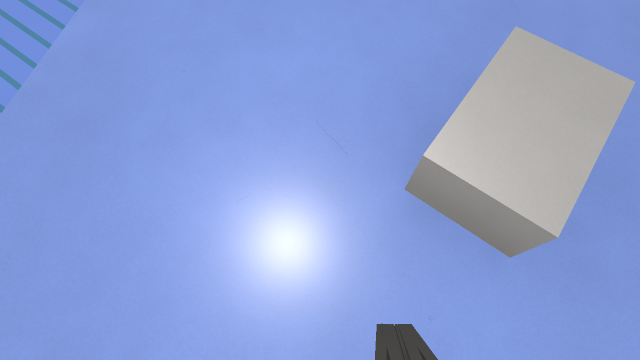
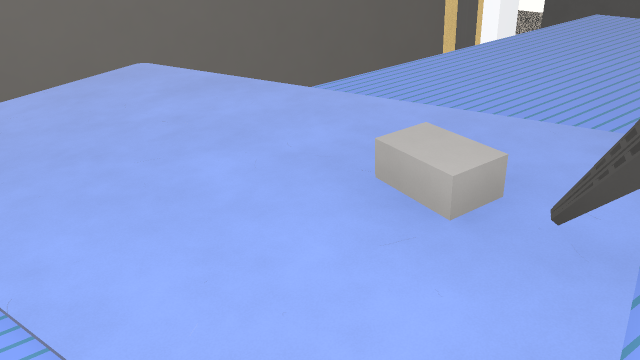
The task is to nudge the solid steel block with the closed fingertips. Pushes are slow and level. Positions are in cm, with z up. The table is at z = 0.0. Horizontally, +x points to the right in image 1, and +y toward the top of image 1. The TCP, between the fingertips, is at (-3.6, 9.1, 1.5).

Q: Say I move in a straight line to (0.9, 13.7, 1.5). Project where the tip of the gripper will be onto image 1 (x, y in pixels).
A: (530, 164)

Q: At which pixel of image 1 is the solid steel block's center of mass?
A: (513, 138)

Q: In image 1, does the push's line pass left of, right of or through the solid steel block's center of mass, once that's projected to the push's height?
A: Right of it

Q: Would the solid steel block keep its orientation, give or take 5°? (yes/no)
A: no
